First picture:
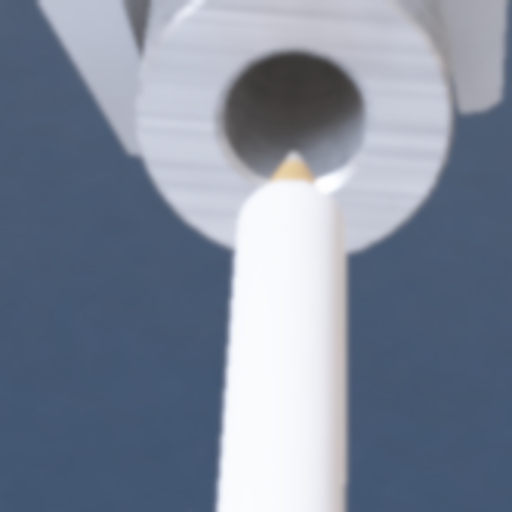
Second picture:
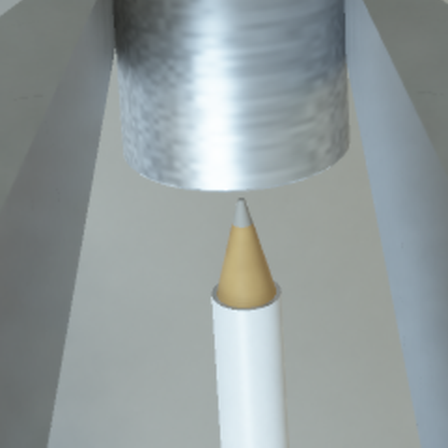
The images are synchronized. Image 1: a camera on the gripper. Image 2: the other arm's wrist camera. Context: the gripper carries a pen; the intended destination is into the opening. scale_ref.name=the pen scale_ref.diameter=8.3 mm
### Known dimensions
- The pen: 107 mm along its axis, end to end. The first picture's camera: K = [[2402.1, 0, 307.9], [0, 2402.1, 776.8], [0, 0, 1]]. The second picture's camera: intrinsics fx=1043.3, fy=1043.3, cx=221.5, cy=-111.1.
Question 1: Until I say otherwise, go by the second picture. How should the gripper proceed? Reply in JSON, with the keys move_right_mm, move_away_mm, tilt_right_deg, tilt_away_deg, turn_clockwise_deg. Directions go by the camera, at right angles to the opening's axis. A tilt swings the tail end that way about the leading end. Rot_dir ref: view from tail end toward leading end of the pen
{"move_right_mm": -0.2, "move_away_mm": 0.4, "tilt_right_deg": 0, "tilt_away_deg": 0, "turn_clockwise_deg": 0}
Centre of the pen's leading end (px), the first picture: (294, 156)
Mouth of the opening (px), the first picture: (294, 123)
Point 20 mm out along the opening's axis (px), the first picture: (289, 247)
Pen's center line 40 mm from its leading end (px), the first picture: (284, 439)
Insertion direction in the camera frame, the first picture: [0.02, -0.68, 0.74]
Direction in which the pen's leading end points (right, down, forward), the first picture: [0.01, -0.68, 0.74]
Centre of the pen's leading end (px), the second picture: (241, 199)
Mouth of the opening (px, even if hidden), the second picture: (236, 145)
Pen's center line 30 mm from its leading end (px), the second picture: (254, 434)
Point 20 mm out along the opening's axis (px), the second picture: (245, 305)
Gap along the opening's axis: 6.5 mm
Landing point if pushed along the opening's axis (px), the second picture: (238, 146)
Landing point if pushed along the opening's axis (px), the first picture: (296, 119)
